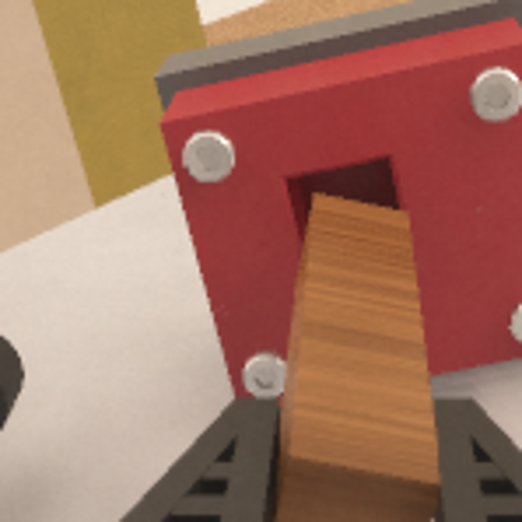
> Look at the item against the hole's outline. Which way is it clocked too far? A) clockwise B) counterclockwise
A
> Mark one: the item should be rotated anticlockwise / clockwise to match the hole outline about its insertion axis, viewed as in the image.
anticlockwise
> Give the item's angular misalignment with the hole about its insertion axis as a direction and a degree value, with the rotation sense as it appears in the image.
clockwise 24 deg
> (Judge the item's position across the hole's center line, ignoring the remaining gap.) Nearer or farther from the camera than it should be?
farther
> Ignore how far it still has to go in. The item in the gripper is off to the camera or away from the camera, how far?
Away from the camera, 1.8 mm.
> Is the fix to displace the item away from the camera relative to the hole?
No
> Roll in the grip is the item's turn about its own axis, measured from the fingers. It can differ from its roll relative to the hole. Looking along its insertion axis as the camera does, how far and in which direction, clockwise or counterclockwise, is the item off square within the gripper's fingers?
It's 12° clockwise off square in the fingers.
